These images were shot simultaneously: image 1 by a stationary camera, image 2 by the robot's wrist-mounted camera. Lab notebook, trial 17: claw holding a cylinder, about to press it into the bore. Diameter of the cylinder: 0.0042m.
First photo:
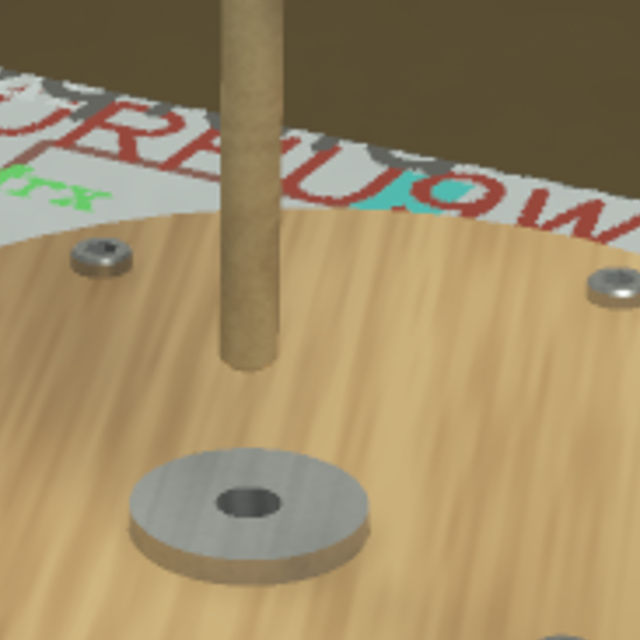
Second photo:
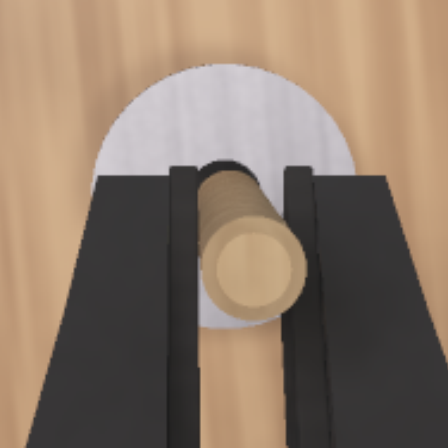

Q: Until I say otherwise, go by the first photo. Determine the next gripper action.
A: It's lined up and straight, so push it straight in.
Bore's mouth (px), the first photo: (248, 502)
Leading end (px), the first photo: (248, 362)
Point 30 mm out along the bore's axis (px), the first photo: (253, 113)
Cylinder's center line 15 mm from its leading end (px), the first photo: (251, 166)
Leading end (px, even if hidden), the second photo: (229, 204)
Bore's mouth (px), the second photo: (224, 196)
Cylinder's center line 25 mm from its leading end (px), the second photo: (237, 226)
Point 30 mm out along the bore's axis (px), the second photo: (233, 220)
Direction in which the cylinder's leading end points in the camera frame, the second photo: [0.00, -0.04, 1.00]
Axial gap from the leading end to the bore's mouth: 11 mm
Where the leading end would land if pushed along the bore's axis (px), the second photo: (226, 196)
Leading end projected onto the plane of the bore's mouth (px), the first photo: (246, 502)
